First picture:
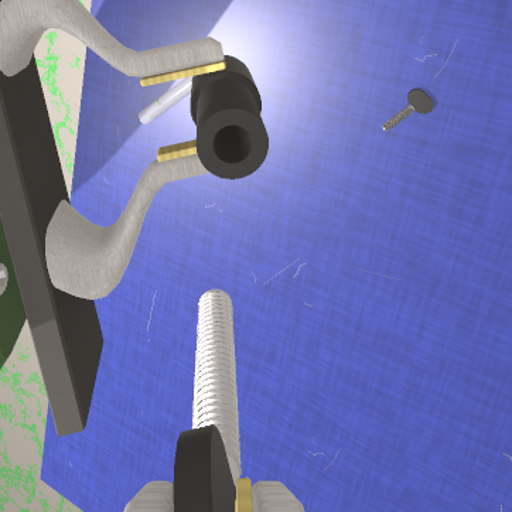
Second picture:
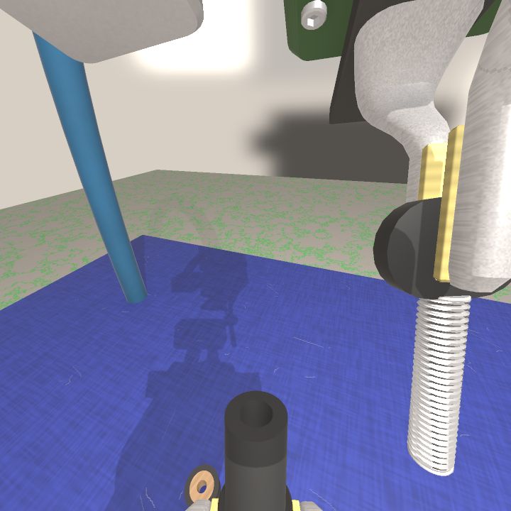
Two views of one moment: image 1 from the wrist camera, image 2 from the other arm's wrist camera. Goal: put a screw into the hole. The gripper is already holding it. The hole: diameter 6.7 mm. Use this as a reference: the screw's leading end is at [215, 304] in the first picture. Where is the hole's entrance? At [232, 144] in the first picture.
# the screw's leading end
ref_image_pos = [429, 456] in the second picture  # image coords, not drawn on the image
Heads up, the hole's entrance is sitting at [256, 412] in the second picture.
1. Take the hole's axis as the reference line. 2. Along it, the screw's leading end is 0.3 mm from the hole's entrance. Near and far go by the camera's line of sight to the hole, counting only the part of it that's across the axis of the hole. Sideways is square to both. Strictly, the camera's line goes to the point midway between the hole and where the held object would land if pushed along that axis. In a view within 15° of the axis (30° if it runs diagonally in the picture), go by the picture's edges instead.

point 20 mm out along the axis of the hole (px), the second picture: [257, 314]
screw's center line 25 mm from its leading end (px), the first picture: [215, 456]
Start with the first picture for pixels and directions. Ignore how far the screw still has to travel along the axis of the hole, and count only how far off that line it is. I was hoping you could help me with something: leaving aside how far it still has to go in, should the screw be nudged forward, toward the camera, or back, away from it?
forward
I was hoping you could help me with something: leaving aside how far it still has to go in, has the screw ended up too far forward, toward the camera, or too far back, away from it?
back
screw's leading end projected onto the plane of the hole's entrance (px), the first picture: [215, 303]
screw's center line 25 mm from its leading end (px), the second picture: [442, 305]
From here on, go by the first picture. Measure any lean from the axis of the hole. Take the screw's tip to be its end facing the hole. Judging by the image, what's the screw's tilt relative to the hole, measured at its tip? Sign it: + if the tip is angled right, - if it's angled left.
2°
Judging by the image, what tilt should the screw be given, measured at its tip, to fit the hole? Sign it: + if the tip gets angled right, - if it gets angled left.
-2°
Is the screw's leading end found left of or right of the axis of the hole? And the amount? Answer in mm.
left, 5 mm
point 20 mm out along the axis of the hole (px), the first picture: [243, 208]
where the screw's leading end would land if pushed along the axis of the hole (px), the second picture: [429, 458]
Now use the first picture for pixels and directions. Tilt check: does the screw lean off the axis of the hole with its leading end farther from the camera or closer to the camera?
farther
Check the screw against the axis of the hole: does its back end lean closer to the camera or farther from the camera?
closer
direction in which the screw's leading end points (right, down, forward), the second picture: [0.03, 0.99, 0.14]
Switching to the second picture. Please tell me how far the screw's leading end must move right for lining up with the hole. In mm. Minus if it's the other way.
-29
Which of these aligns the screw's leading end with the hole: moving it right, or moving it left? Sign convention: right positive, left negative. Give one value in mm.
-29
